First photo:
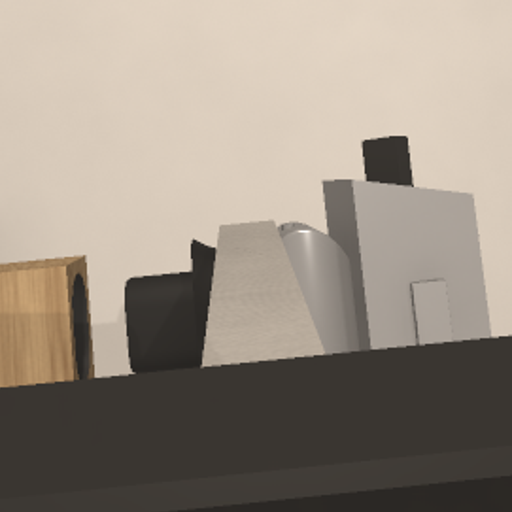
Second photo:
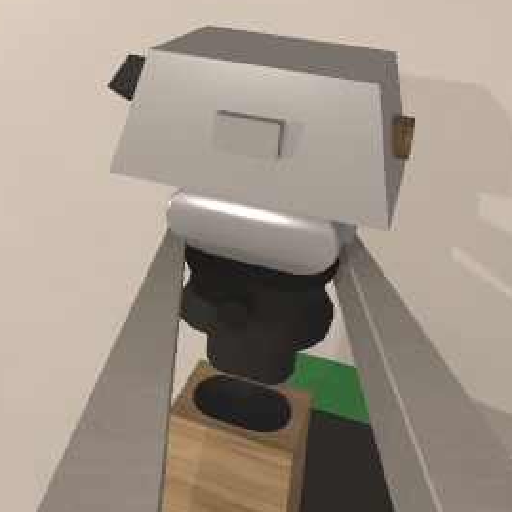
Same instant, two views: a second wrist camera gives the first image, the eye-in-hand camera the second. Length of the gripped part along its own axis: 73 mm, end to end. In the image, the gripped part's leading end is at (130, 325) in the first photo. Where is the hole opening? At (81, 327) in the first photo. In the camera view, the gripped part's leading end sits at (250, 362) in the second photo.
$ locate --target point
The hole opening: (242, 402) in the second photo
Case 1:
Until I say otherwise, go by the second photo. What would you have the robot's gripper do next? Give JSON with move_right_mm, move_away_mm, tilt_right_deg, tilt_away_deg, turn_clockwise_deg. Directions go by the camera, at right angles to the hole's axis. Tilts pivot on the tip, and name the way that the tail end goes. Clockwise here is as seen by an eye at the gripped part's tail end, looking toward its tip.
{"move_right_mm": -0.9, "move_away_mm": -0.4, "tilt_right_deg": 0, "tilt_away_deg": 0, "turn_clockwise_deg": 0}

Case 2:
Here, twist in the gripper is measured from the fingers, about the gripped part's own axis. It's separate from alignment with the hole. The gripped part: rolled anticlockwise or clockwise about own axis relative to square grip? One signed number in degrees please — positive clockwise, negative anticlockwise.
20

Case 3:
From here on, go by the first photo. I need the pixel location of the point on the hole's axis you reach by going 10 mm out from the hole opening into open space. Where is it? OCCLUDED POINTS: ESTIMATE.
(127, 322)

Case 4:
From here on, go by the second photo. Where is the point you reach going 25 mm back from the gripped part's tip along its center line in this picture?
(259, 263)

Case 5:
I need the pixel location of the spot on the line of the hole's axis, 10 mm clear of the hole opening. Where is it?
(245, 364)

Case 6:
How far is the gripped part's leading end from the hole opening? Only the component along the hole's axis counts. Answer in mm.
10 mm

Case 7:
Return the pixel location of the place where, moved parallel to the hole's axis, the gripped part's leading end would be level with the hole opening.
(246, 401)

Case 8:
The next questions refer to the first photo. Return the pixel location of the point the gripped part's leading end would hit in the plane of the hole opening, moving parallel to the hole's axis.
(82, 330)
